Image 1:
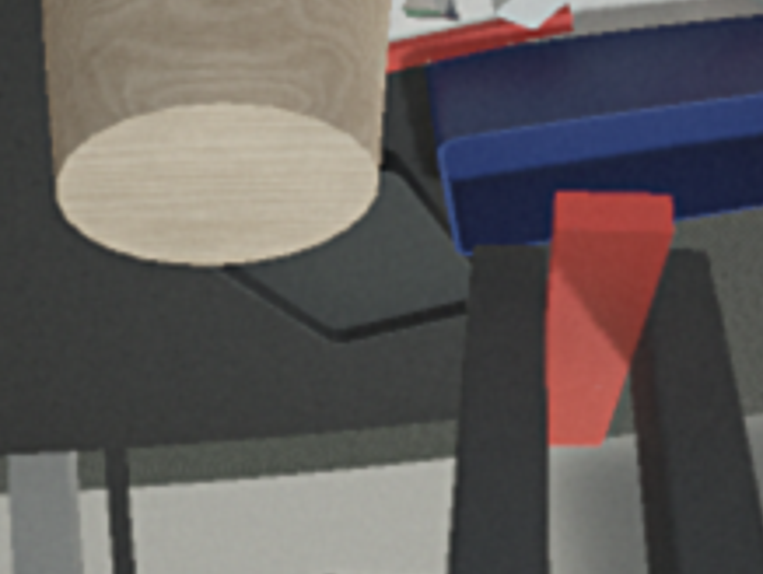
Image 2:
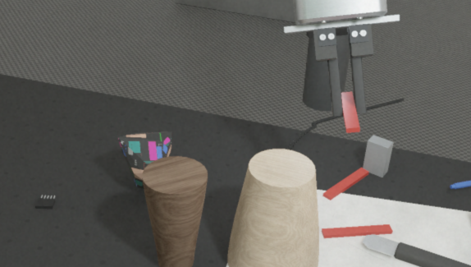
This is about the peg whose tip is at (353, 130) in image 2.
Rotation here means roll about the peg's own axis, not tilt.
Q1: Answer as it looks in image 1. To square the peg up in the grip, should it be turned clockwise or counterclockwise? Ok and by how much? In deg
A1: 0°
